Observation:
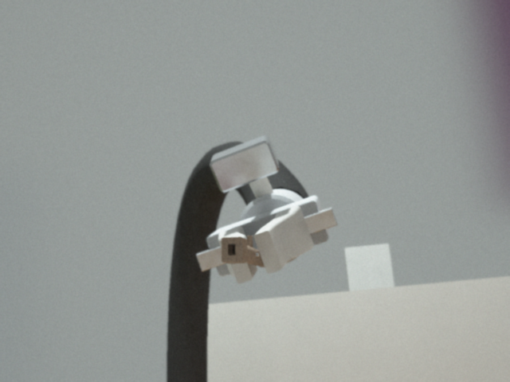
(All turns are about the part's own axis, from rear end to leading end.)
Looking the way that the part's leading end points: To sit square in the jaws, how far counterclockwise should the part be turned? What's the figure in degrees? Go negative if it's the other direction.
-16
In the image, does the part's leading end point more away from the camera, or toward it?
Toward
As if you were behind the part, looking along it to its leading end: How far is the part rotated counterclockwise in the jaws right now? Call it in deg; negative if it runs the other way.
16
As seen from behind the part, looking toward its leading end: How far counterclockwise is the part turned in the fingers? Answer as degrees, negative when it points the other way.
16
